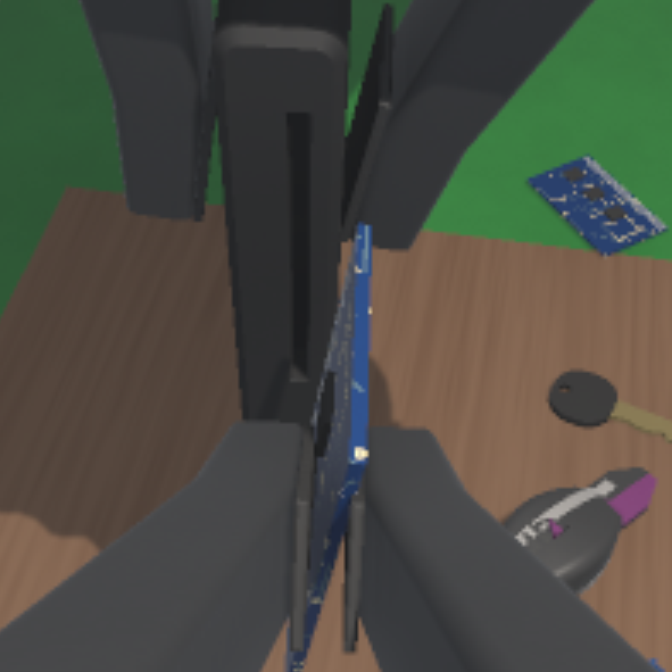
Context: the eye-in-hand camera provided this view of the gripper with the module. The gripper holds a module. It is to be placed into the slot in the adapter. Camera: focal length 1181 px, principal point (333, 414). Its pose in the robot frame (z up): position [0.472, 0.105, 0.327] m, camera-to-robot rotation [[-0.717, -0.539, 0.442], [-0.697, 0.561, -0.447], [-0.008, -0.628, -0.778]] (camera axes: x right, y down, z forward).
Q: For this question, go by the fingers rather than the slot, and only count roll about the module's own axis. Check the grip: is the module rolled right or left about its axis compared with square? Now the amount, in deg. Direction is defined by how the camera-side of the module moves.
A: Right, 7°
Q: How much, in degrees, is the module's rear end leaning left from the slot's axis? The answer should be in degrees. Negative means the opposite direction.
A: 0
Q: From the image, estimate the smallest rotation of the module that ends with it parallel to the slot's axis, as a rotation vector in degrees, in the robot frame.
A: [-4, -4, -1]
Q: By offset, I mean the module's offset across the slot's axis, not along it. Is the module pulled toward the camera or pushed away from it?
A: pushed
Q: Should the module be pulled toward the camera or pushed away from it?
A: pulled
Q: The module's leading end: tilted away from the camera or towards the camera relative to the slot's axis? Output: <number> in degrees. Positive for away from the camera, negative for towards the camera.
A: 6
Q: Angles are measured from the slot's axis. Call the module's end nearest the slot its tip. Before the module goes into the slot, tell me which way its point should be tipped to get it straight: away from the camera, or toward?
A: Toward
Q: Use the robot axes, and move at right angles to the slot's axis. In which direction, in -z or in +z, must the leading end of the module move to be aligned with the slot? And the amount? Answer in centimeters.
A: +z, 0.49 cm
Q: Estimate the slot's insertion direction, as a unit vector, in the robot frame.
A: [0.65, -0.75, 0.13]
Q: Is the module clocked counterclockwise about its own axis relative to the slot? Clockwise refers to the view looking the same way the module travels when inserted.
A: No
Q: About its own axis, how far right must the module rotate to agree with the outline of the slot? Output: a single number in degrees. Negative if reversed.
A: -7
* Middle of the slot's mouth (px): (298, 267)
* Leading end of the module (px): (329, 374)
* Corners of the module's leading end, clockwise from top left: (356, 226), (371, 228), (308, 485), (297, 484)
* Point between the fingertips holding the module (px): (330, 487)
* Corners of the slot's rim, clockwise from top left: (286, 113), (309, 114), (307, 381), (290, 380)
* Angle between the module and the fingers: 38°
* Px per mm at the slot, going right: 7.7
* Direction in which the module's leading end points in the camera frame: [0.04, -0.79, 0.61]
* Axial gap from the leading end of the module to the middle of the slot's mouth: 1.31 cm
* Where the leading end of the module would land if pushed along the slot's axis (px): (334, 291)
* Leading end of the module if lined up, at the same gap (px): (291, 350)
